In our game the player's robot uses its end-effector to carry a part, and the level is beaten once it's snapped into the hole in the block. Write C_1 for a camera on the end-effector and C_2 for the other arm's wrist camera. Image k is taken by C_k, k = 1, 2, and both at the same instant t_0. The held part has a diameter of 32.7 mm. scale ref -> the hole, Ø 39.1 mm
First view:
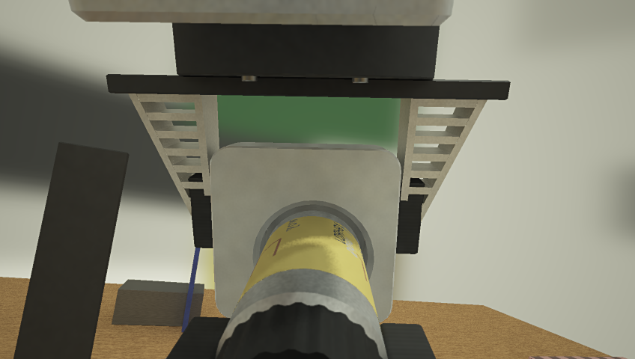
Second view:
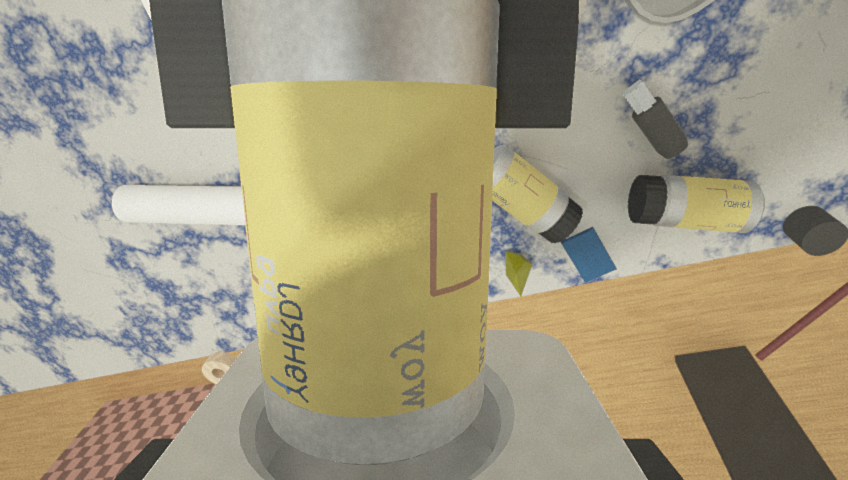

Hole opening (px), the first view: [313, 259]
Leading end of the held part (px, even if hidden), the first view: [313, 254]
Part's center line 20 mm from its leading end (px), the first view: [310, 282]
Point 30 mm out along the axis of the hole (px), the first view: [308, 306]
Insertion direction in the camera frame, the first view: [0.03, -0.19, 0.98]
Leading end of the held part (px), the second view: [377, 396]
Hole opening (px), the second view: [380, 399]
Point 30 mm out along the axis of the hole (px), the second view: [375, 219]
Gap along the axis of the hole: 2.4 mm
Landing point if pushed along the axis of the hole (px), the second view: [377, 410]
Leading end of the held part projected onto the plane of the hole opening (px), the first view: [313, 251]

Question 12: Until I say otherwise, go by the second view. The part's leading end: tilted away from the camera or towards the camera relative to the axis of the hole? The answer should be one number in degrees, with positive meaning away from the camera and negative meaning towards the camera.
0

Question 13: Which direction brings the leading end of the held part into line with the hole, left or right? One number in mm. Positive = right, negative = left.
+0.5

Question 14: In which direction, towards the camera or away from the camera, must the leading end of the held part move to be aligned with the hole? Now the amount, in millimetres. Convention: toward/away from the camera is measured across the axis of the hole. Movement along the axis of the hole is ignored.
2.9 mm away

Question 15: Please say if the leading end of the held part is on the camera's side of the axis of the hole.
Yes
